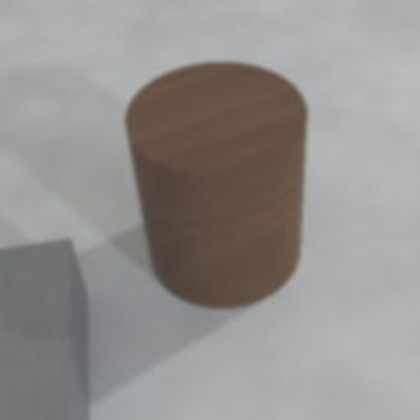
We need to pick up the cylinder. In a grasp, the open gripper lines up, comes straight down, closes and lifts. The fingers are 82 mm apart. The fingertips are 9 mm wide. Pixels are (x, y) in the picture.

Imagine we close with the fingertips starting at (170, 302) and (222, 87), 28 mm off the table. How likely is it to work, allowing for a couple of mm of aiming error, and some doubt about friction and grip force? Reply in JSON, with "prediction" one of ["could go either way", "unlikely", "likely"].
{"prediction": "likely"}
